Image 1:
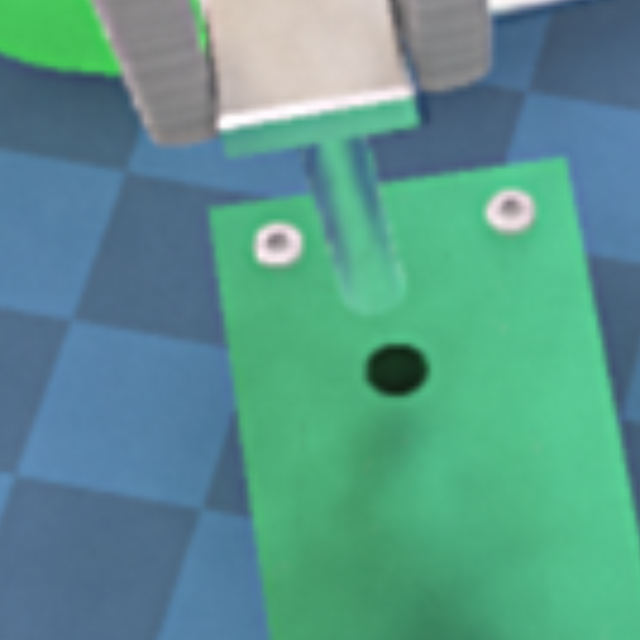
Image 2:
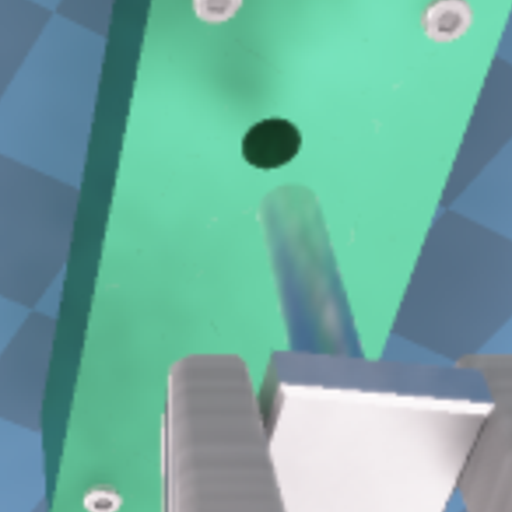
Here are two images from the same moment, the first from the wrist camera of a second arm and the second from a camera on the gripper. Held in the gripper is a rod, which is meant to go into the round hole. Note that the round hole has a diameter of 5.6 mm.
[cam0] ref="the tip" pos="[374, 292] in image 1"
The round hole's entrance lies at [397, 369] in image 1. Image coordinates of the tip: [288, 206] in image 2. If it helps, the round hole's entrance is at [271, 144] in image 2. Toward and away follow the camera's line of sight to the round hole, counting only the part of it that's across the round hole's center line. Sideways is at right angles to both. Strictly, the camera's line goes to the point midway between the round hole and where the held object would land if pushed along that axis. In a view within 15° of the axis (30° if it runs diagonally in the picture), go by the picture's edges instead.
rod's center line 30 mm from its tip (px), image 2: [349, 443]
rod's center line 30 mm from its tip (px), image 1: [309, 59]
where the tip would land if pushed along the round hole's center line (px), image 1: [390, 367]
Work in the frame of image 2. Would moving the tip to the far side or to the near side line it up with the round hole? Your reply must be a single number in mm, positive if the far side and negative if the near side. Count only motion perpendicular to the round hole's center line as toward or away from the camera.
0.5
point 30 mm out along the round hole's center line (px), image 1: [351, 148]
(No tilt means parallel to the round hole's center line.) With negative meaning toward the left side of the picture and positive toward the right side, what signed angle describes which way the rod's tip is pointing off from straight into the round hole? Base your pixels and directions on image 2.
+2°
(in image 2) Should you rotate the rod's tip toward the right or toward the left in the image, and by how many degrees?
Toward the left, 2°
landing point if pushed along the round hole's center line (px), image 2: [266, 140]
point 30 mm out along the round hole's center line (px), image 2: [340, 348]
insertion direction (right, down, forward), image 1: [-0.04, 0.42, 0.91]
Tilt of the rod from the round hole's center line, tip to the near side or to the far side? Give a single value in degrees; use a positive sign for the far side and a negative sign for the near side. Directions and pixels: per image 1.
0
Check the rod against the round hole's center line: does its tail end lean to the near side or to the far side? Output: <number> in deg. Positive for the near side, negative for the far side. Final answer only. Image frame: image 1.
0
